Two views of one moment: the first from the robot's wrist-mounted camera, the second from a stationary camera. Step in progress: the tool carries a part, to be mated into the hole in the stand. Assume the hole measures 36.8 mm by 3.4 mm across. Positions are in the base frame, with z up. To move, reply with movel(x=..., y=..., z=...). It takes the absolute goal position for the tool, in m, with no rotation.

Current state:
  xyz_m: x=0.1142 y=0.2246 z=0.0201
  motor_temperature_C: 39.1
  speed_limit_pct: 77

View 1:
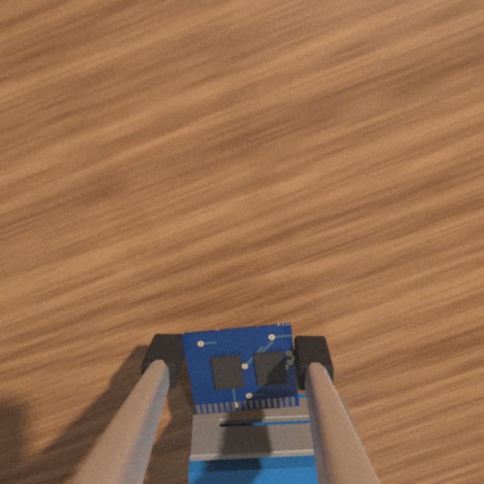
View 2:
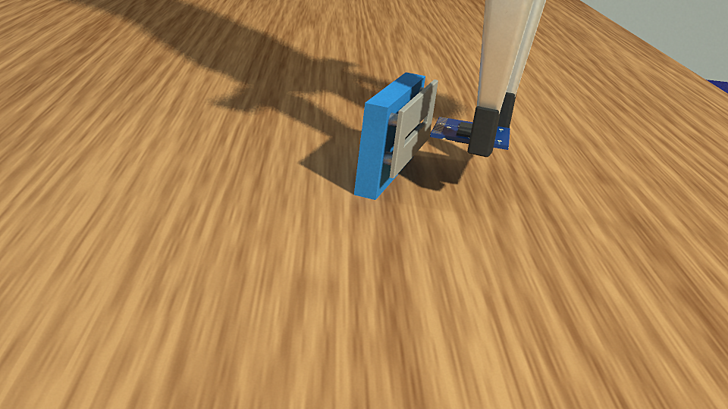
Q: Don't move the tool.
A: movel(x=0.1142, y=0.2246, z=0.0201)
